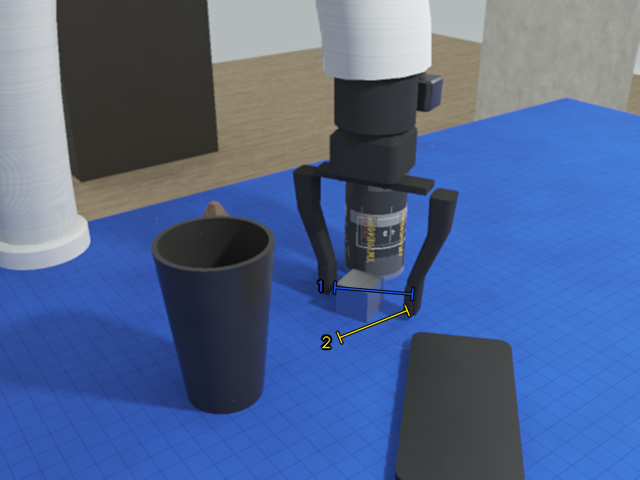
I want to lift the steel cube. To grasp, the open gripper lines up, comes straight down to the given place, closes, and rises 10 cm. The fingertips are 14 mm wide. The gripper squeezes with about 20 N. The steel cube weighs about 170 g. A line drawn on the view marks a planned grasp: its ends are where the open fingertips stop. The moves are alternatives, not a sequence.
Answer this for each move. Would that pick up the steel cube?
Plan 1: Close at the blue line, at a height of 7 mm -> No
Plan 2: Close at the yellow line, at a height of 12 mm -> No
